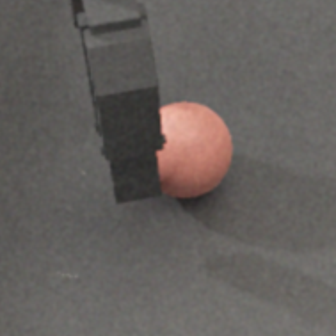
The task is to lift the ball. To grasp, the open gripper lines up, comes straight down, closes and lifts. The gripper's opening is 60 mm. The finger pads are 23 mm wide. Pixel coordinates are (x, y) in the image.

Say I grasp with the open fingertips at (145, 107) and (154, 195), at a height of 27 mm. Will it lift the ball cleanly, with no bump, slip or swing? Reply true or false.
true
